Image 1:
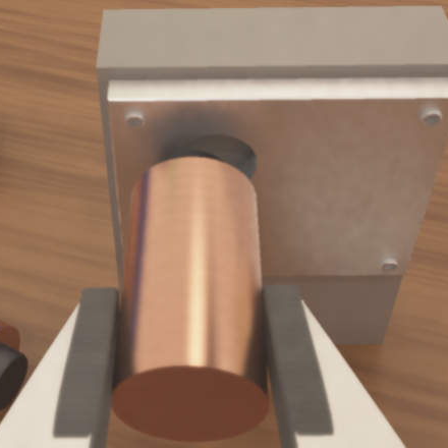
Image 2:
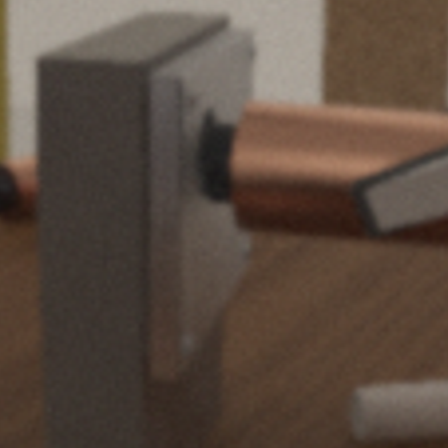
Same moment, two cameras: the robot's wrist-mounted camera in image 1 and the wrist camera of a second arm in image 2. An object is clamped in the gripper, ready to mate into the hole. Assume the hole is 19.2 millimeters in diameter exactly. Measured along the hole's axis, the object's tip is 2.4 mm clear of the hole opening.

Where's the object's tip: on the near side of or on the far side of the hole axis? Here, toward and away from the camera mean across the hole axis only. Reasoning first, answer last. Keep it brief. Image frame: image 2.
Image 2: tip at (213, 162), hole at (207, 152)
Image 1: tip at (194, 175), hole at (214, 164)
Let g be the gap along the axis, d the offset away from image 2's camera, and s the offset downward in image 2
s ≈ 2.1 mm
In image 2 it looks 1.4 mm out along the axis: 0.98 g + 0.22 d = 1.4
In image 1 it looks -4.7 mm across the axis (right is positive): 0.95 d - 0.31 s = -4.7
Solving: g = 2.4 mm, d = -4.3 mm
Final answer: near side

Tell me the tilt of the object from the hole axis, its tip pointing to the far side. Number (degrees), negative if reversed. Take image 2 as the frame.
+2

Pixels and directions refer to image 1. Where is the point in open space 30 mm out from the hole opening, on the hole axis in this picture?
(221, 277)

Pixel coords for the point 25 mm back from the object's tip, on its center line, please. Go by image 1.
(192, 269)

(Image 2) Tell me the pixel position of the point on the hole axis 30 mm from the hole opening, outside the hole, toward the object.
(347, 162)

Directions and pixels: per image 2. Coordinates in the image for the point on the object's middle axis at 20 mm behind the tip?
(307, 170)

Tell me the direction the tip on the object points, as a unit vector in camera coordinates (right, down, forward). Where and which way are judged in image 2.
[-0.97, -0.07, 0.23]

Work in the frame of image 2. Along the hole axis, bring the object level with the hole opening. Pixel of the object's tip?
(202, 161)

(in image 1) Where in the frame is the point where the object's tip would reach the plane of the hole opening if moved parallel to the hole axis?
(194, 168)
